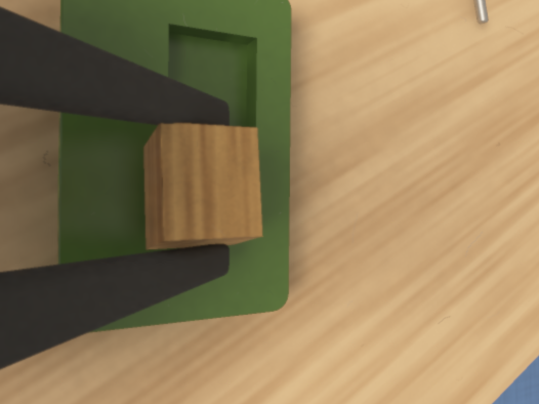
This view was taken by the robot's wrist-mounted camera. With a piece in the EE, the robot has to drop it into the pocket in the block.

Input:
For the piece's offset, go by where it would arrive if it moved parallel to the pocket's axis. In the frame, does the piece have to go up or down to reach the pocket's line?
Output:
It has to go up in the frame.
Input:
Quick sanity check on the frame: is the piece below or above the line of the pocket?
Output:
Below
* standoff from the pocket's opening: 3.7 mm
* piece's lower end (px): (189, 197)
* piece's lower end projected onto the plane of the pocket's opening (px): (186, 197)
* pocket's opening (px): (214, 81)
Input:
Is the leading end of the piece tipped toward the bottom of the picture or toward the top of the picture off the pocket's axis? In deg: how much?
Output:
down, 9°
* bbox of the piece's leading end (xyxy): [143, 147, 233, 249]
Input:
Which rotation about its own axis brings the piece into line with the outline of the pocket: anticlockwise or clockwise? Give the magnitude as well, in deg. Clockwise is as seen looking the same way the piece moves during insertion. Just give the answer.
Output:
clockwise, 1°
